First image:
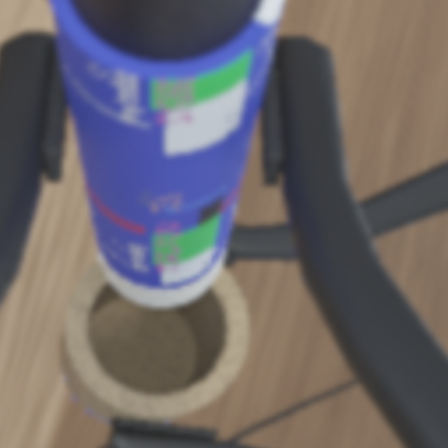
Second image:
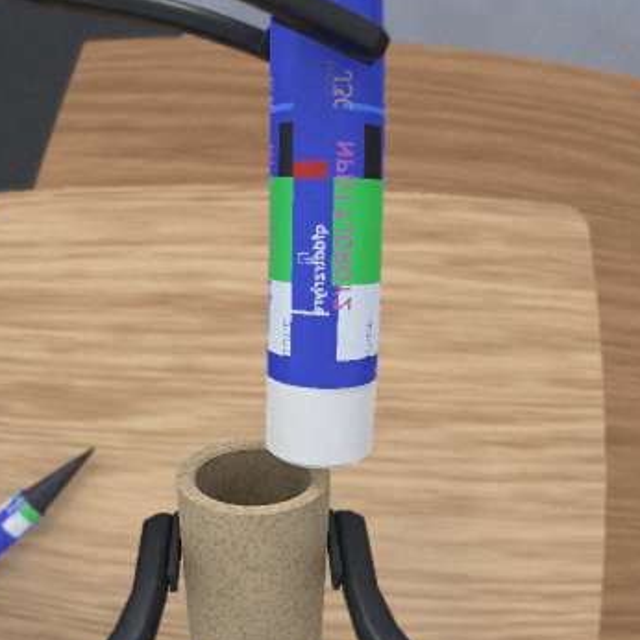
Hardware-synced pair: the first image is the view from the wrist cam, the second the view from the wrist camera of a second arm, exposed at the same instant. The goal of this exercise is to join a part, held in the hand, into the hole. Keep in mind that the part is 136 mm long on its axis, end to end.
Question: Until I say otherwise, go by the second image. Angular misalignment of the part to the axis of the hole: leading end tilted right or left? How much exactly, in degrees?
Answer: left, 1°
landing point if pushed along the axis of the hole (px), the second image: (318, 468)
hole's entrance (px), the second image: (253, 473)
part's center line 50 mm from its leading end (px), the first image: (163, 143)
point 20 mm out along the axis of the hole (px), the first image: (173, 308)
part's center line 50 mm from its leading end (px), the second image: (326, 149)
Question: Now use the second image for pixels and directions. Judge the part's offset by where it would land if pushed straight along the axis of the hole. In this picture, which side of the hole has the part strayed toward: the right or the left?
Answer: It has strayed toward the right.
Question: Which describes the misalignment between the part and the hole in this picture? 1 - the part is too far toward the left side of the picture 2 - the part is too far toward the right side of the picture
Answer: 2
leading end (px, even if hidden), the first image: (161, 247)
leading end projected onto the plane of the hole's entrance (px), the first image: (158, 252)
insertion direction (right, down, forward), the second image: [0.02, 0.94, 0.35]
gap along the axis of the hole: 3.6 mm
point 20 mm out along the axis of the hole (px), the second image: (251, 363)
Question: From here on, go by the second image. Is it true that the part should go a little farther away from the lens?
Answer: No
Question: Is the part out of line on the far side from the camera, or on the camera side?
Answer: On the far side from the camera, 1.9 mm.
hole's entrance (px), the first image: (158, 327)
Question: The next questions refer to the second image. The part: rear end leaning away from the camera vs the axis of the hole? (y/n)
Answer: yes
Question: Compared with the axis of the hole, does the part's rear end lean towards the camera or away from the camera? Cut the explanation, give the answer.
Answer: away
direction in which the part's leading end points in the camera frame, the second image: [-0.01, 0.97, 0.25]
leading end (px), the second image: (318, 450)
